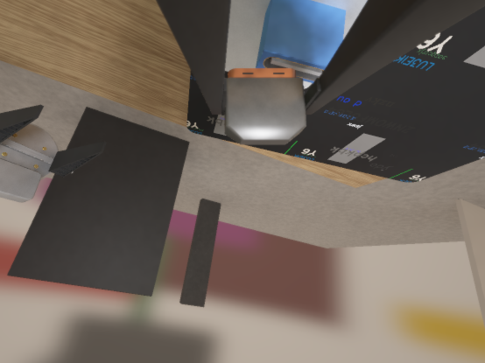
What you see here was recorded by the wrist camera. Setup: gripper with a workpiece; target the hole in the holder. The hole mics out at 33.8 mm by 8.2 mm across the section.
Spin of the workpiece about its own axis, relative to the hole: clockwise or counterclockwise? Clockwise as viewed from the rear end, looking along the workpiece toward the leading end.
counterclockwise
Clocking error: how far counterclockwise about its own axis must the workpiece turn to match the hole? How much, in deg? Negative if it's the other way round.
-7
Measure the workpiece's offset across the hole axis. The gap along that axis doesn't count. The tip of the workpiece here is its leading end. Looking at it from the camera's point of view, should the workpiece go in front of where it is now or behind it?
behind
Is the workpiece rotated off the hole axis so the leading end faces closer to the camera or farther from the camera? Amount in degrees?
4° closer
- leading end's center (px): (261, 73)
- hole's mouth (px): (295, 69)
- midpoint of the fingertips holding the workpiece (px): (261, 110)
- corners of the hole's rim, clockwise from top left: (267, 55), (331, 72), (322, 82), (262, 66)
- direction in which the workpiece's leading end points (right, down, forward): [0.00, -0.98, 0.17]
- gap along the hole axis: 7.8 mm
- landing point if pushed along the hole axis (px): (263, 59)
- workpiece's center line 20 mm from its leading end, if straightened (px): (255, 109)
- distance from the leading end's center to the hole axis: 17.6 mm
